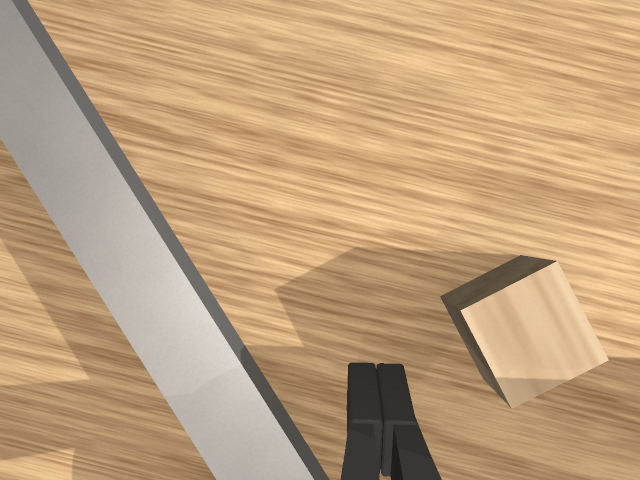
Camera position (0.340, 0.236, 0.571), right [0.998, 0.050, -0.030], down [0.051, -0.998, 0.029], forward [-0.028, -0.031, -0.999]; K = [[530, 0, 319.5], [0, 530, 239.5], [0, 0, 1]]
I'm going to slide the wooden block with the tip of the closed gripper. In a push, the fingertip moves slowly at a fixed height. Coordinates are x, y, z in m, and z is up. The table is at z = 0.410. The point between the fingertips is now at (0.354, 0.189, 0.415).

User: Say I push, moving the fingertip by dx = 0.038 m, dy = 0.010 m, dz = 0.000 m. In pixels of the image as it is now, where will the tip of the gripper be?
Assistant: (507, 360)

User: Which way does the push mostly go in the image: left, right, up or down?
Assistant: right

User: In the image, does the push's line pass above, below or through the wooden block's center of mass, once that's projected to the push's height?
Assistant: Below it

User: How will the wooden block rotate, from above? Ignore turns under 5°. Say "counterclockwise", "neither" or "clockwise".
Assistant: counterclockwise
